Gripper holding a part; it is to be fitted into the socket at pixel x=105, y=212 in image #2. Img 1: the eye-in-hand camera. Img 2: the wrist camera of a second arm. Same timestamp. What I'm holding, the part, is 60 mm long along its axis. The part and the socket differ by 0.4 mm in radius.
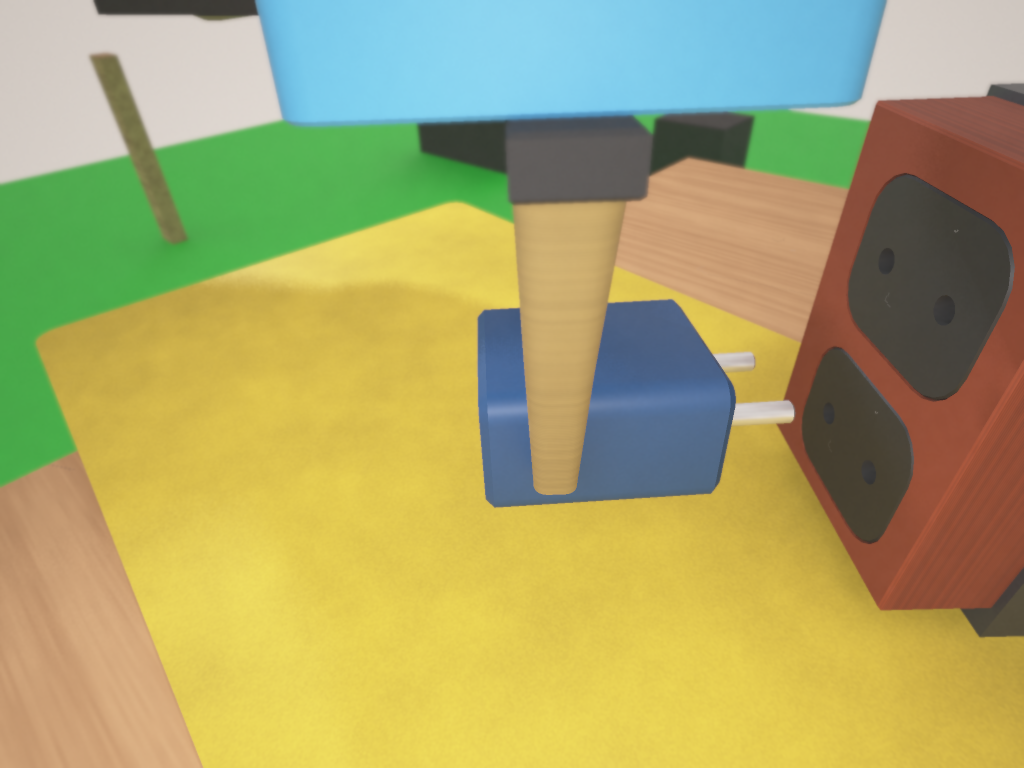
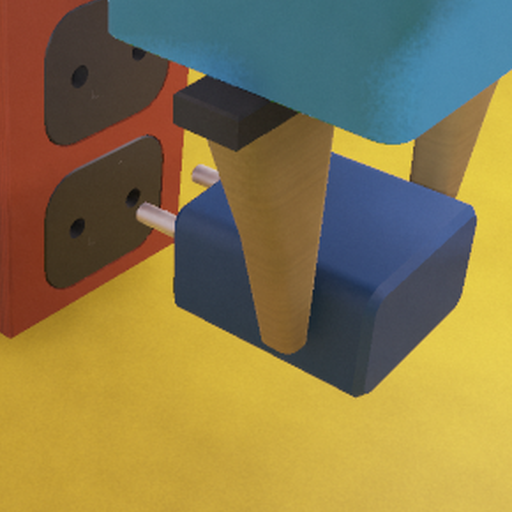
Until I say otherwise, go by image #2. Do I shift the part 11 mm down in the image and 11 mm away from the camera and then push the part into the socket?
Not yet. Tilt the part's rear end 2.2° toward the camera, pivoting on its tip. Twist it 4.0° clockwise, as seen from its rear end. Then make that move, and slide it straight in.
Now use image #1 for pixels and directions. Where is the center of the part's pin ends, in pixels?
(770, 384)
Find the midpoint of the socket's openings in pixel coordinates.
(847, 441)
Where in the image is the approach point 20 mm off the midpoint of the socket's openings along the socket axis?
(756, 443)
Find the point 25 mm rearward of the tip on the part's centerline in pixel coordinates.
(651, 392)
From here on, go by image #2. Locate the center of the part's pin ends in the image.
(169, 191)
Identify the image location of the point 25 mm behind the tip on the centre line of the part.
(265, 234)
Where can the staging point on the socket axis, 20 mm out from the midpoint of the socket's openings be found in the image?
(170, 246)
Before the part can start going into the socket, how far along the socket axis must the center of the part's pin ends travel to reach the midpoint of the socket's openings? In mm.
20 mm
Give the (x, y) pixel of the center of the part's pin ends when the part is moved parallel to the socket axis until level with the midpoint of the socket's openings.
(102, 159)
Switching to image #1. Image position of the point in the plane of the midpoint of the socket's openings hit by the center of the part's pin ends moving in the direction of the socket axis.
(866, 382)
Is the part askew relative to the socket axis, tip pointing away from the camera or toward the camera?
Away
